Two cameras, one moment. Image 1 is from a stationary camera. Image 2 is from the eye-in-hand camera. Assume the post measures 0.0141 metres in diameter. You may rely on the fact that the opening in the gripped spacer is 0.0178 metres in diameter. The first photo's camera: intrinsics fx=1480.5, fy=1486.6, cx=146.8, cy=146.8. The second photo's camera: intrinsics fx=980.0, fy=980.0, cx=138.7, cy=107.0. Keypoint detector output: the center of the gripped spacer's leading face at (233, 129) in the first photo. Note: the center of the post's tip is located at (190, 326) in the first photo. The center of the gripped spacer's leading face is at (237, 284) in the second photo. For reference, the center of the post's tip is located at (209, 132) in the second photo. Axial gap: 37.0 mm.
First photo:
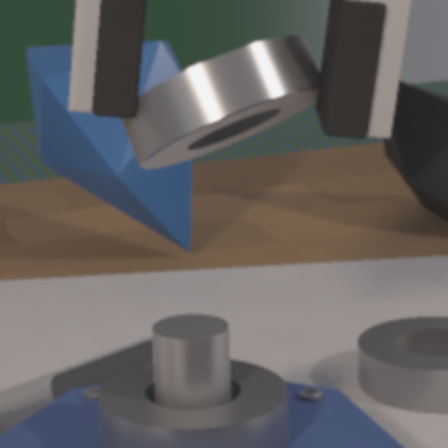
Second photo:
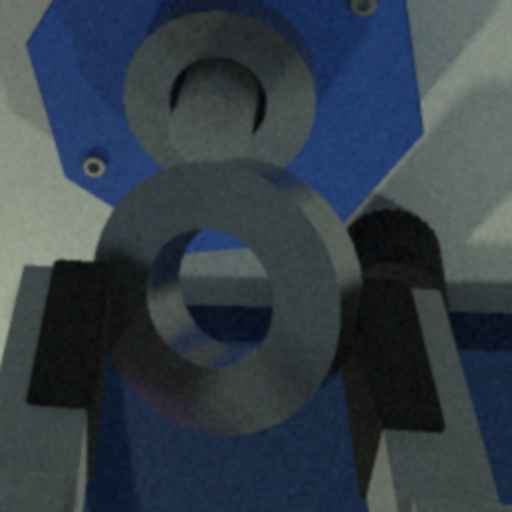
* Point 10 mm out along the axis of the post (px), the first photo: (188, 273)
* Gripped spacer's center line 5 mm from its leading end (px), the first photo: (222, 103)
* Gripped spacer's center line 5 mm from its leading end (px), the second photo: (223, 291)
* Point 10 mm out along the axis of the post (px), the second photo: (201, 159)
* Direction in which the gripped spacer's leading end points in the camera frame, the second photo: [0.48, -0.02, 0.88]
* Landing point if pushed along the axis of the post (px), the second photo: (259, 159)
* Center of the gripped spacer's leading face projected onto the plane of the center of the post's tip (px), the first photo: (240, 331)
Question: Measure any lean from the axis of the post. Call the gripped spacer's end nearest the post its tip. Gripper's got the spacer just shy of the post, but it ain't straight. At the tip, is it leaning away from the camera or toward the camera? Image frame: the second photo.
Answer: Away
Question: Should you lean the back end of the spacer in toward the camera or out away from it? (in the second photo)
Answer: away
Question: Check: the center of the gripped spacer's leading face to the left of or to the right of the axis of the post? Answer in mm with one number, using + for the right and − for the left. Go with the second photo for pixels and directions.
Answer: 9.3
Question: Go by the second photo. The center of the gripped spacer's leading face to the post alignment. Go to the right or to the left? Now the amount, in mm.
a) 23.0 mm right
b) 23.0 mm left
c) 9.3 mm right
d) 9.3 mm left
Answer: d
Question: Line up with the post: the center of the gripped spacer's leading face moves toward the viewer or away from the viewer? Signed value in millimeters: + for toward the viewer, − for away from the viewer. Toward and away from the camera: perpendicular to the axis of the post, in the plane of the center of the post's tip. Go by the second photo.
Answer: 2.9
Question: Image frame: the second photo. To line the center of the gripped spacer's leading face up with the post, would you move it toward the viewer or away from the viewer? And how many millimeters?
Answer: Toward, 2.9 mm
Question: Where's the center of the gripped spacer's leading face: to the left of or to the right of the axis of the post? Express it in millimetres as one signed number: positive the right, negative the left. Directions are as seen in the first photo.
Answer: 9.0
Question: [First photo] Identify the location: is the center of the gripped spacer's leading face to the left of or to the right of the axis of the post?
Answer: Right
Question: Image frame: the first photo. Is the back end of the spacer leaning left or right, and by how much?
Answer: Left, 20°
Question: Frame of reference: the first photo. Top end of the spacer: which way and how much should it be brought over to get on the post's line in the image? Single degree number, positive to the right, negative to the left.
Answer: 20°
